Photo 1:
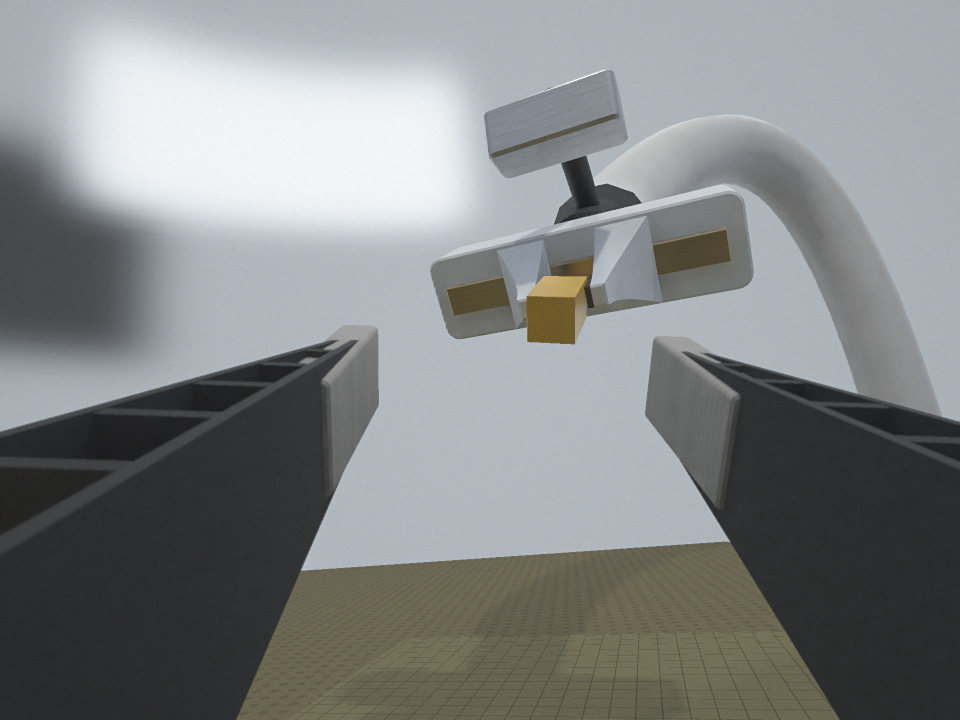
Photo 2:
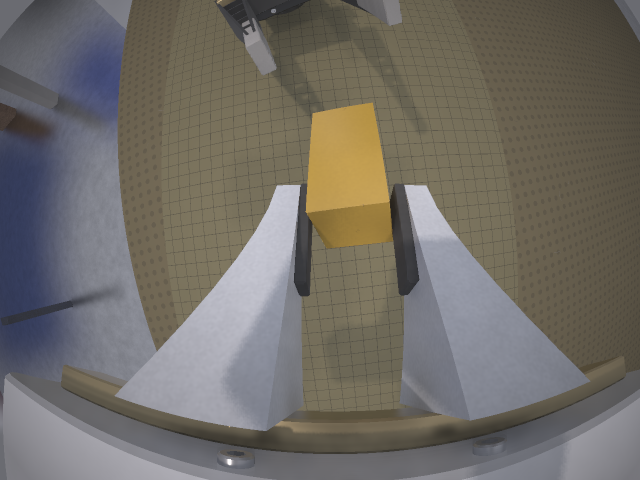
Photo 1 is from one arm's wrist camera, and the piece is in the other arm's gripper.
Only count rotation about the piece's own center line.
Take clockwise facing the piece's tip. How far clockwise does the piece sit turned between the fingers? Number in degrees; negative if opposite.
13
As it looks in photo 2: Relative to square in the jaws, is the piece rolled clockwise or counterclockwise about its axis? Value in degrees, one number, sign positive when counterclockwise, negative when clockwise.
13
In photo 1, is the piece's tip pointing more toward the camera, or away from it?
Toward
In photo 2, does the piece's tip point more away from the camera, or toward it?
Away
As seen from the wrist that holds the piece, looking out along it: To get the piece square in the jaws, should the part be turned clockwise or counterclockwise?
Clockwise
